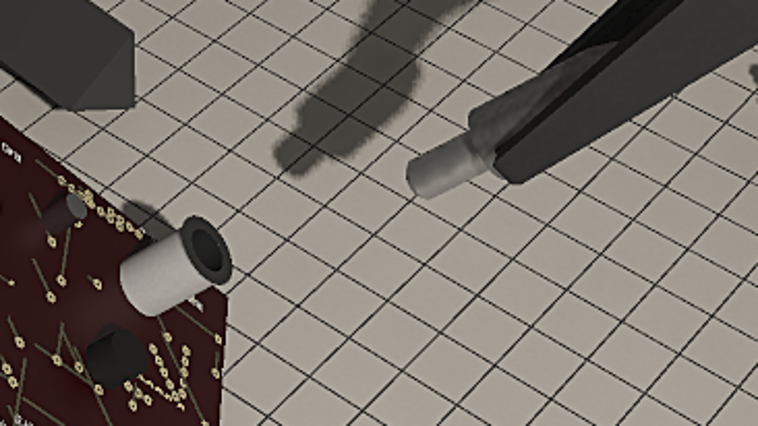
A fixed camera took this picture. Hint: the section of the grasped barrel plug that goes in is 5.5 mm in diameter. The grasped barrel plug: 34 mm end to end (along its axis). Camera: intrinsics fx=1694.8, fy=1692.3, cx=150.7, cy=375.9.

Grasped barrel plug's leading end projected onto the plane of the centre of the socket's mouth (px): [232, 281]
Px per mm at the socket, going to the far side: 3.9
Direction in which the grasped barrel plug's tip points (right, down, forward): [-0.74, 0.36, 0.57]
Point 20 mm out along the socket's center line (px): [325, 184]
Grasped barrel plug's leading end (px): [414, 182]
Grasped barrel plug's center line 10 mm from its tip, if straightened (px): [482, 146]
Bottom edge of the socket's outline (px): [218, 270]
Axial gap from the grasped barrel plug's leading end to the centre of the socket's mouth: 30.0 mm
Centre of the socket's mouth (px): [207, 250]
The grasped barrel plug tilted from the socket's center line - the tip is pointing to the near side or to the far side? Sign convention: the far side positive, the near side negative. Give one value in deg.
0
